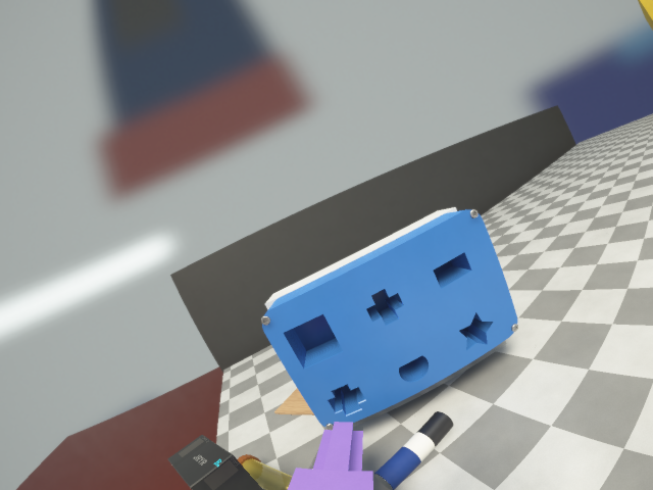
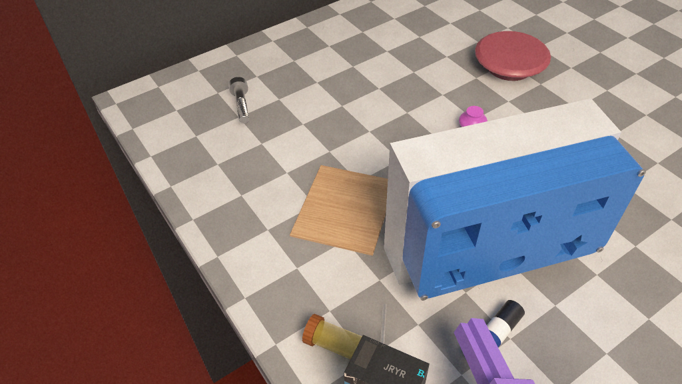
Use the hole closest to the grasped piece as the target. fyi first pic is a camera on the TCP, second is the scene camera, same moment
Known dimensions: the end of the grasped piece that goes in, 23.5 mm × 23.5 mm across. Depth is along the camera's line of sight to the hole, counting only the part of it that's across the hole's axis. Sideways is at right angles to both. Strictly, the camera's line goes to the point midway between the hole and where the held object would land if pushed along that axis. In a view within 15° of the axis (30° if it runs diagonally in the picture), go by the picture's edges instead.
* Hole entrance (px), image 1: (346, 400)
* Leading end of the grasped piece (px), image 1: (343, 437)
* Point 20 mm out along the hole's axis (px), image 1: (348, 415)
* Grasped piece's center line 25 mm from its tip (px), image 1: (340, 460)
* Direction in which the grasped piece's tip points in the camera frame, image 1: [0.12, 0.09, 0.99]
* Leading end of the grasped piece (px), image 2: (469, 328)
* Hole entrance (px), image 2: (450, 279)
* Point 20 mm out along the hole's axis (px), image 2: (460, 300)
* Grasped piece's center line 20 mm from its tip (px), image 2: (480, 350)
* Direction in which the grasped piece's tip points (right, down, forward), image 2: [-0.21, -0.61, 0.77]
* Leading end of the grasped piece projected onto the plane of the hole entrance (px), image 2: (445, 279)
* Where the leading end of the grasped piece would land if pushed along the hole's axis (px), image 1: (339, 400)

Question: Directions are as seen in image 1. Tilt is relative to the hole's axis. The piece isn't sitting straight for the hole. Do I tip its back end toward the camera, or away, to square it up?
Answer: Away

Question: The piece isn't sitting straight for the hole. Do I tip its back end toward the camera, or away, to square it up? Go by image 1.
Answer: Away

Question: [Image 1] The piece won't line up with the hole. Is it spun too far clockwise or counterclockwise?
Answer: It's spun 25° too far clockwise.

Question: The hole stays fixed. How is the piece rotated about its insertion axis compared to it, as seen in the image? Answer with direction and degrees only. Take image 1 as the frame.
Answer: clockwise 25 degrees

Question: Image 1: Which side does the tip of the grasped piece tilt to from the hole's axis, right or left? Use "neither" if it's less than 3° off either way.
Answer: Right

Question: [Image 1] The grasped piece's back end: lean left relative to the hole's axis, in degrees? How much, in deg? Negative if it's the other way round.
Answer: 7

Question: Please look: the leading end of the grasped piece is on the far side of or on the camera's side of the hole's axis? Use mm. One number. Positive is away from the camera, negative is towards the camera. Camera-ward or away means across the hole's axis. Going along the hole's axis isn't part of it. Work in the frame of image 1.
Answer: -1.0

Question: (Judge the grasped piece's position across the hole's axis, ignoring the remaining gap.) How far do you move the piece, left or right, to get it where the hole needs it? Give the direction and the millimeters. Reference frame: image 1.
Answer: 5.0 mm right

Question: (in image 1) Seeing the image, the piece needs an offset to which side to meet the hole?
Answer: The right

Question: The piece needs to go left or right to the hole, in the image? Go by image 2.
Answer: Right
